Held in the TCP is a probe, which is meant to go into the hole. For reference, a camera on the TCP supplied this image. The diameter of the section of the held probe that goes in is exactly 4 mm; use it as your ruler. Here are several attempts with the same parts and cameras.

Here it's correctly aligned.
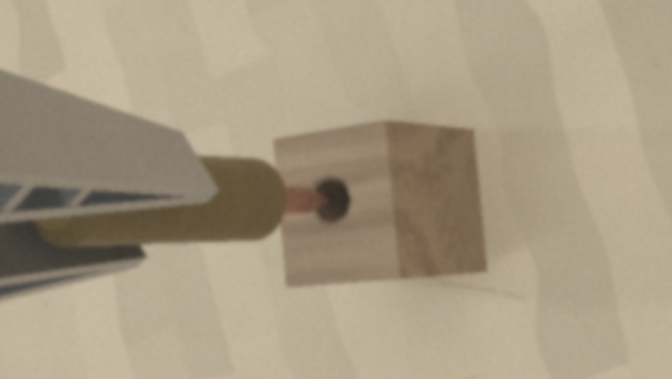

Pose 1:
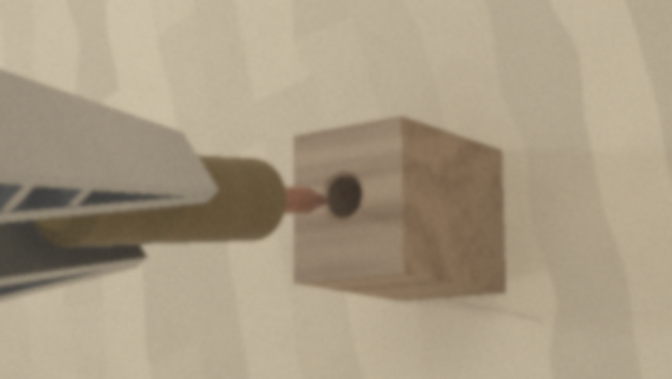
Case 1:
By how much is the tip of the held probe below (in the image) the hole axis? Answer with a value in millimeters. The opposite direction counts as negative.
1

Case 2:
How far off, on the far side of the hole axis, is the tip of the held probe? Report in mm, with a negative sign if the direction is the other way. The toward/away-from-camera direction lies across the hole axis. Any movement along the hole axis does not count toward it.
1

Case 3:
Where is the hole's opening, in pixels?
[341, 196]

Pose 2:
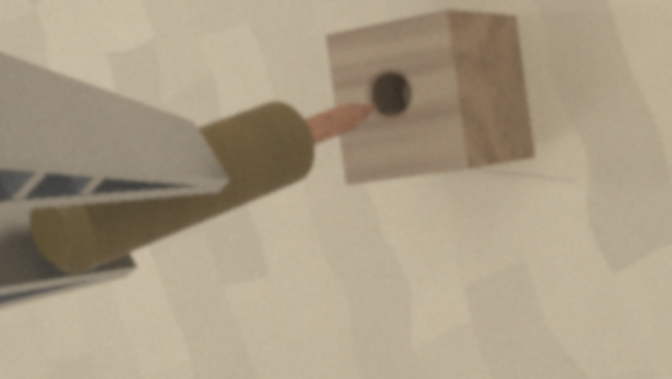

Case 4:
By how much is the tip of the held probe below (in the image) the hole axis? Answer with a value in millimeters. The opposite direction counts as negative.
2

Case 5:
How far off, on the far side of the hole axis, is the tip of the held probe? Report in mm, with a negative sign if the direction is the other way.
-1

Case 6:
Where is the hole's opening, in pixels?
[389, 94]

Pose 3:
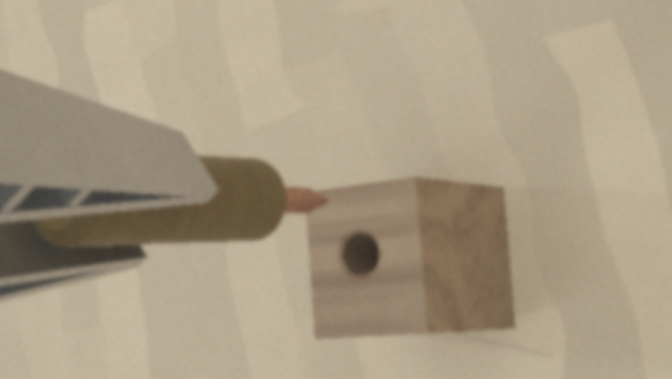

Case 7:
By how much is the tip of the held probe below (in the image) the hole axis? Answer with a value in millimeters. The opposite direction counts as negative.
-8

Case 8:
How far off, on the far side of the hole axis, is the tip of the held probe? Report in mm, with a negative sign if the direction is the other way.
2

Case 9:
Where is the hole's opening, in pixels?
[358, 254]

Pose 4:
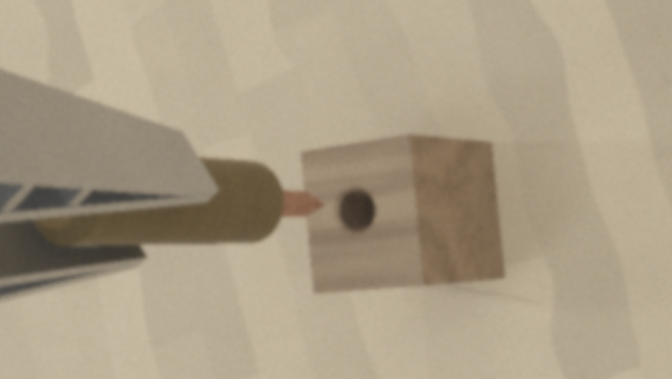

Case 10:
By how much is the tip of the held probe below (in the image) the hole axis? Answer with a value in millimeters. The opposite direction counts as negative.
-1

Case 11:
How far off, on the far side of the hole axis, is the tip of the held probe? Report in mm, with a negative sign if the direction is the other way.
-1

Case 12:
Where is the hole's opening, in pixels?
[355, 210]

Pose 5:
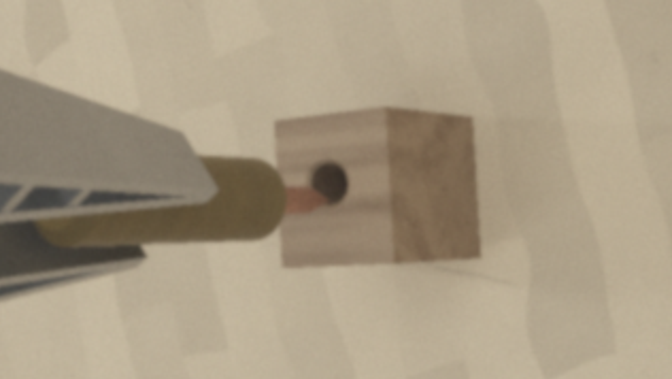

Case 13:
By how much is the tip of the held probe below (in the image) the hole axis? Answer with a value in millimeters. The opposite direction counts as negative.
3

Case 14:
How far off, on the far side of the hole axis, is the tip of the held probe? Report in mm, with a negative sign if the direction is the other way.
-2

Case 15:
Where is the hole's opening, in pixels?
[327, 184]

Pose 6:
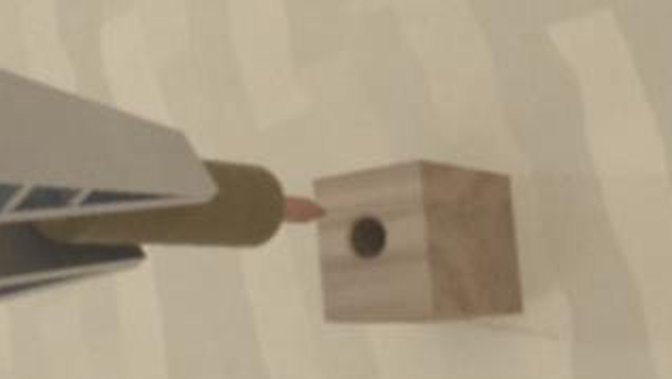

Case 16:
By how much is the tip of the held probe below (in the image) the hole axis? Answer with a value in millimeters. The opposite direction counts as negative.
-3

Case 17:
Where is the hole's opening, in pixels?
[365, 237]

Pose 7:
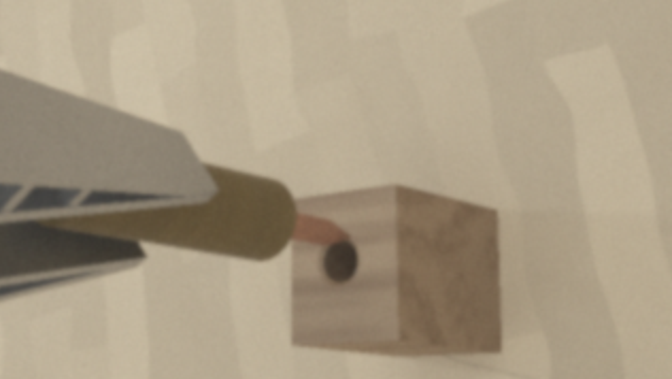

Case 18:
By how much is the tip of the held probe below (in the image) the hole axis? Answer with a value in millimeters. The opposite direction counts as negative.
-4

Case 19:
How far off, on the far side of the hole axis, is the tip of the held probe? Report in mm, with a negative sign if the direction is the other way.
-5

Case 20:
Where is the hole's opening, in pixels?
[338, 261]
